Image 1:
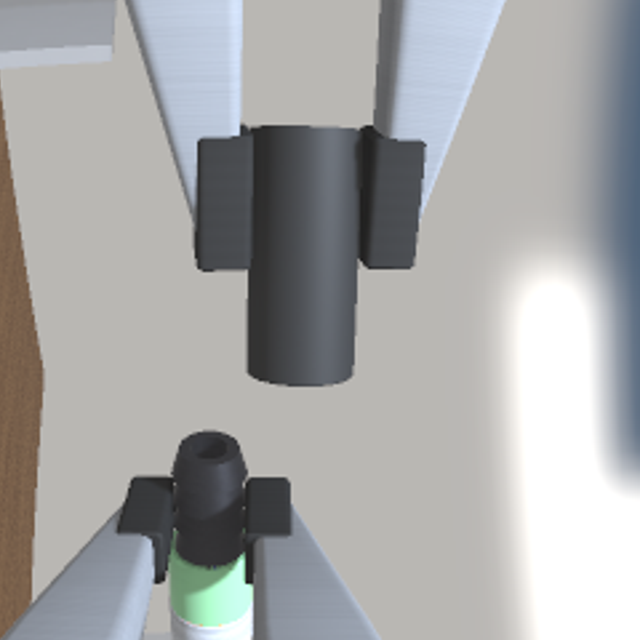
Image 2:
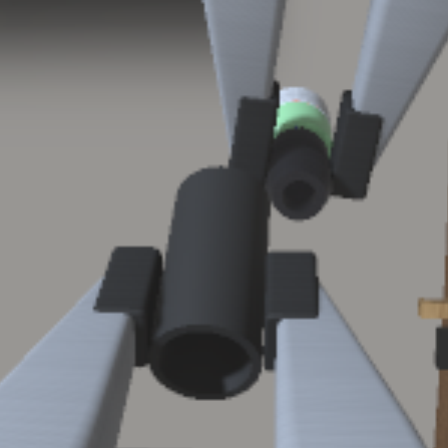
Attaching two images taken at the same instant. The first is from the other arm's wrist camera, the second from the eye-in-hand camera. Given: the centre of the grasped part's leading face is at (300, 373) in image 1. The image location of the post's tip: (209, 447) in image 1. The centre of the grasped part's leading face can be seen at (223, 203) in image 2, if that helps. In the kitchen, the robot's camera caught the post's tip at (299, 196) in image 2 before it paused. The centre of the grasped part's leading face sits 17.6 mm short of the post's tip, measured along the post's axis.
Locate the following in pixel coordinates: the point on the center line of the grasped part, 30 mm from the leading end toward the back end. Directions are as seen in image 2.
(209, 323)

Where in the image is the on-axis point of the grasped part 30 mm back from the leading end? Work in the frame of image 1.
(304, 182)

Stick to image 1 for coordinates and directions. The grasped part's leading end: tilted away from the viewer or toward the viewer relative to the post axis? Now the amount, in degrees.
Toward, 15°

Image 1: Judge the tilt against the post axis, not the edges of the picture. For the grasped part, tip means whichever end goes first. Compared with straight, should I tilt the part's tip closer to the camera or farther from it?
Farther from the camera.

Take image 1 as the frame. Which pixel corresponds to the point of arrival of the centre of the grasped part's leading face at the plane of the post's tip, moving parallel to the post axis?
(294, 463)

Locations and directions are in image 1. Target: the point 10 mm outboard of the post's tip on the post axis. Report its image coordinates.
(208, 398)

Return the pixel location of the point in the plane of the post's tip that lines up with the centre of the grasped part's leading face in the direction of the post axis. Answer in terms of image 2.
(228, 167)

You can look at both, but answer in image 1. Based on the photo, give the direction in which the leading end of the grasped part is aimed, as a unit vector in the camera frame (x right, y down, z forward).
[-0.01, 0.94, 0.34]

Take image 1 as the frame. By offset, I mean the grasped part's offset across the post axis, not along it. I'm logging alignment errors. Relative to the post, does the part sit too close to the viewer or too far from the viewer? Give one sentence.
It sits too close to the viewer.

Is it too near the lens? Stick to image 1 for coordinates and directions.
Yes

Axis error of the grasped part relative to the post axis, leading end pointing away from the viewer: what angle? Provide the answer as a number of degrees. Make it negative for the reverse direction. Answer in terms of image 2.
-15

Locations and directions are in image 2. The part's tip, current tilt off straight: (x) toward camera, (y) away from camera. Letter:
x
